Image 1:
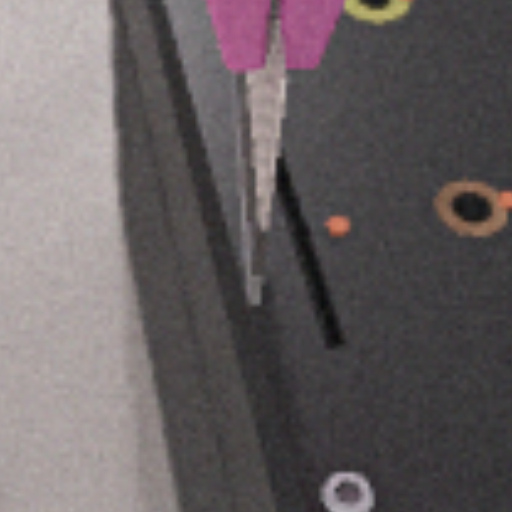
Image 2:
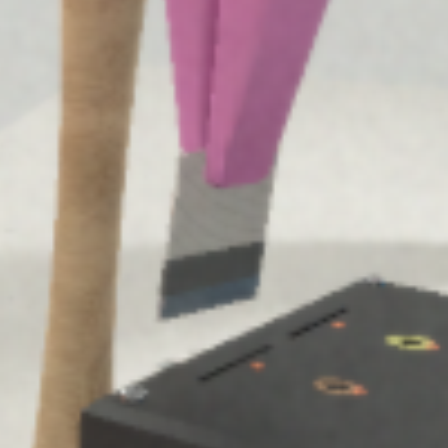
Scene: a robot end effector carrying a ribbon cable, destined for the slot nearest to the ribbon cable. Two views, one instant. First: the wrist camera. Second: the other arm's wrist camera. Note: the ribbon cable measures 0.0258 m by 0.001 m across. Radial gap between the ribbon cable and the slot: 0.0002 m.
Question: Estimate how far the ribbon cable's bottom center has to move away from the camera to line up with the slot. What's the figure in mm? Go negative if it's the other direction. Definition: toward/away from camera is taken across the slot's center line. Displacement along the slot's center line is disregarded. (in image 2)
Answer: -2

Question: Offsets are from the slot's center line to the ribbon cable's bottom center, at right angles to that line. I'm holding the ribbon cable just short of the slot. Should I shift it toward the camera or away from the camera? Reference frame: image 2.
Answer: I should shift it toward the camera.

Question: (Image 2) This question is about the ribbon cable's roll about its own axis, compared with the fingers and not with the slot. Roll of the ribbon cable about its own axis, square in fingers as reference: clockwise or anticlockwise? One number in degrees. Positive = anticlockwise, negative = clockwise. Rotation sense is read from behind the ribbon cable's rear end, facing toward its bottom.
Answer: 0

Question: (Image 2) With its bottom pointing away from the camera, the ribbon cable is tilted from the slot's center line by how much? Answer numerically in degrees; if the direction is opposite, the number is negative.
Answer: 1

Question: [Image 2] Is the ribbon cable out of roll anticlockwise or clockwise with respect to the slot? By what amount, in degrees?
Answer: 9° clockwise
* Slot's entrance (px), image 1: x=300, y=233
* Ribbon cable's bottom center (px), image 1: x=244, y=190
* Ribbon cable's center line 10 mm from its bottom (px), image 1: x=253, y=113
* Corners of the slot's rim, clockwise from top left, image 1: x=262, y=137, x=275, y=135, x=344, y=344, x=329, y=346
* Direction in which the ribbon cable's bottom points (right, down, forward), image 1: [-0.05, 0.77, 0.63]
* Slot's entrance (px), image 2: x=236, y=361
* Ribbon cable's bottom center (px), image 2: x=208, y=308
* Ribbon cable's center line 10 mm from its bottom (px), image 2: x=216, y=249
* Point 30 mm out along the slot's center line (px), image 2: x=257, y=178
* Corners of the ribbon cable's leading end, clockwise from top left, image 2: x=156, y=320, x=251, y=296, x=256, y=297, x=160, y=321
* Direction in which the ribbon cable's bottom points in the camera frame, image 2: [-0.09, 0.92, 0.39]
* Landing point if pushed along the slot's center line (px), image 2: x=203, y=354
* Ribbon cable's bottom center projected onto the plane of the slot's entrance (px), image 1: x=242, y=245

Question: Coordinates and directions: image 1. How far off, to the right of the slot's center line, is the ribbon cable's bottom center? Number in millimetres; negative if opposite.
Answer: -6
